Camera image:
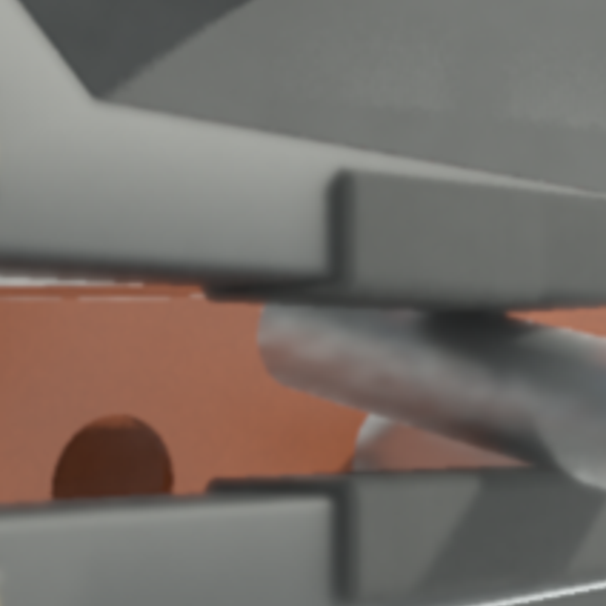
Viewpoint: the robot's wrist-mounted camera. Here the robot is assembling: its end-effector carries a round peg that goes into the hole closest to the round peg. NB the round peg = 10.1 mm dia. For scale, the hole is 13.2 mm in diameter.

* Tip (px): [307, 329]
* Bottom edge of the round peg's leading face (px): [293, 389]
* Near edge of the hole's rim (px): [51, 479]
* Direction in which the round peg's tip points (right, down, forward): [-0.73, -0.21, 0.65]
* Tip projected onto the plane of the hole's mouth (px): [130, 311]

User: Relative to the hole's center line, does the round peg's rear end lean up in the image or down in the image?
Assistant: Down

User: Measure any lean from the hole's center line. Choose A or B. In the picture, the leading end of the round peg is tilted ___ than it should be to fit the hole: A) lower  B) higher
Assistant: B

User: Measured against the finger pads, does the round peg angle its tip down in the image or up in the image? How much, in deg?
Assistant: Up, 12 degrees

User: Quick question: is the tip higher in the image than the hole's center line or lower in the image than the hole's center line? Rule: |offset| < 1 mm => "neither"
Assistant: Higher
